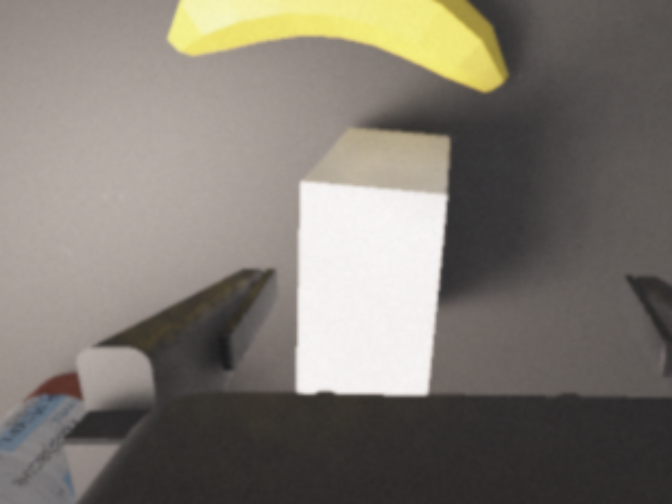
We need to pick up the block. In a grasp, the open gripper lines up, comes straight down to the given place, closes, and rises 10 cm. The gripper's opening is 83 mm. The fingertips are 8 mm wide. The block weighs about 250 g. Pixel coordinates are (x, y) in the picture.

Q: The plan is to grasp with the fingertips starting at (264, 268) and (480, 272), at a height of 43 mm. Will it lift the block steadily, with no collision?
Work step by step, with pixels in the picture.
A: Way in: clear.
The fingers overlap it by 27 mm from their tips.
Width at the pads: 45 mm
Once gripped, the pads press on it head-on.
Weight: about 250 g
Center of mass: (382, 260), 1 mm horizontally from the middle of where it's gripped
The pads can hold that.
Answer: Yes.
